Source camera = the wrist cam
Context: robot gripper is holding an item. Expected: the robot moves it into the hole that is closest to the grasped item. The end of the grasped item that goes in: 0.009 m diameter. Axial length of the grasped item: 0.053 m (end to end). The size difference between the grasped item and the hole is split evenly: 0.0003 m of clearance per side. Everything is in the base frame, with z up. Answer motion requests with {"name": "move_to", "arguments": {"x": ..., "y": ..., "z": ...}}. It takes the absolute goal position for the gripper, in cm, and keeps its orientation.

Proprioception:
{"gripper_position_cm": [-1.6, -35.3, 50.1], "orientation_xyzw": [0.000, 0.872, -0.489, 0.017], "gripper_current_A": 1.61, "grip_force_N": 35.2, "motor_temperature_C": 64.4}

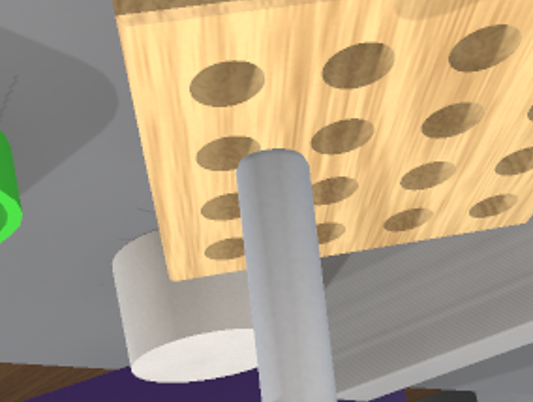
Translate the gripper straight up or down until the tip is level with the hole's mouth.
{"name": "move_to", "arguments": {"x": -1.6, "y": -35.3, "z": 48.9}}
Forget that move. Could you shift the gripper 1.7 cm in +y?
{"name": "move_to", "arguments": {"x": -1.6, "y": -33.6, "z": 50.1}}
